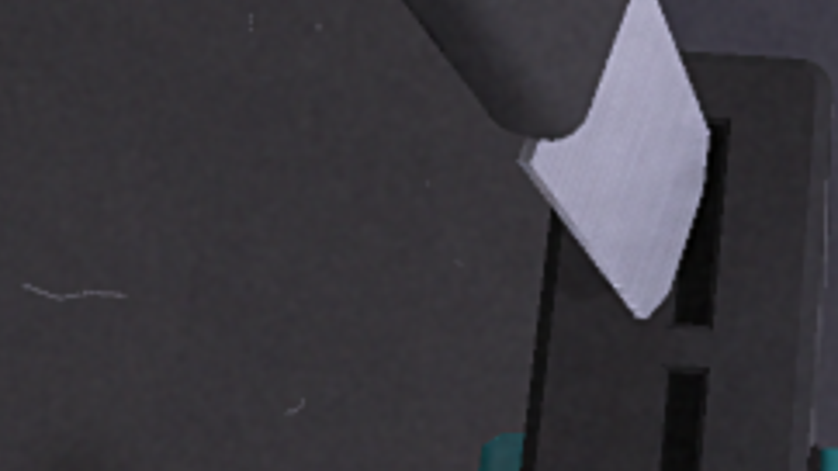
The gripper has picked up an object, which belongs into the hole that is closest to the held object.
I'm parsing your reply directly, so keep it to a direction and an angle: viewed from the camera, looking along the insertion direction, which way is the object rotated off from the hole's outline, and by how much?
clockwise 13°
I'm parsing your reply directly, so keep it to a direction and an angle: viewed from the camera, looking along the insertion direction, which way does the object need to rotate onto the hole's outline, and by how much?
counterclockwise 13°
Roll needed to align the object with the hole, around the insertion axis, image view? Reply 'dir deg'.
ccw 13
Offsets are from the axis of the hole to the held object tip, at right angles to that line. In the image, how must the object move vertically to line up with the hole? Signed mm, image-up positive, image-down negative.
+5.0 mm
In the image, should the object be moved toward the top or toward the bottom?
Top
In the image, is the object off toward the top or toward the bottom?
Bottom
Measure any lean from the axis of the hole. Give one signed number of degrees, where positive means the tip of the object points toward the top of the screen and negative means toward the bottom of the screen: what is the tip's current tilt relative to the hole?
-2
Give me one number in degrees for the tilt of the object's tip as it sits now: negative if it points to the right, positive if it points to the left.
-4°
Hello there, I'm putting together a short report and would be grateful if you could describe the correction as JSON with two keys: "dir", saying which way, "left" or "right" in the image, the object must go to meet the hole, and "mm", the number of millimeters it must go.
{"dir": "right", "mm": 0.8}
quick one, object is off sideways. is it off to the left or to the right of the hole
to the left
